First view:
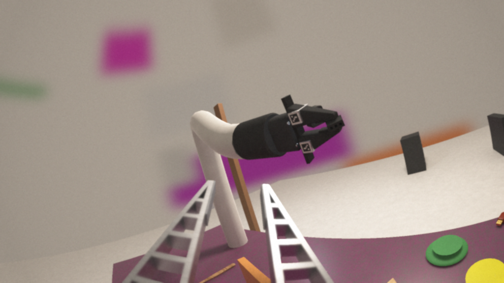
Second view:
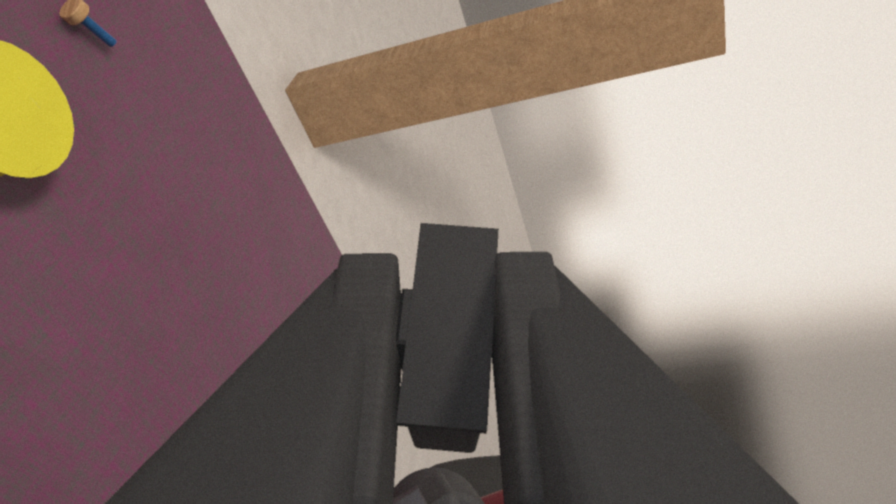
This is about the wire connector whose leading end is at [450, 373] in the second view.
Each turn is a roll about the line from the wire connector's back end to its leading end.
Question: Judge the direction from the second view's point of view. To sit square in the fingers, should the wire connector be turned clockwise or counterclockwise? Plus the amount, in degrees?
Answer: counterclockwise, 5.5 deg

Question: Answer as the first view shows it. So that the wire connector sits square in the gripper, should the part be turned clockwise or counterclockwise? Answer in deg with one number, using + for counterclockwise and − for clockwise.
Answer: -5.5

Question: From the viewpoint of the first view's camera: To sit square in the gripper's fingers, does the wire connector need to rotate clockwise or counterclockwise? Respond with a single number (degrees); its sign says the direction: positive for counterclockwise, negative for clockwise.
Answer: -5.5

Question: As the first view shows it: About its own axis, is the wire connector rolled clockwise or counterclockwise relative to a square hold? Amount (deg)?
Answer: counterclockwise, 5.5 deg
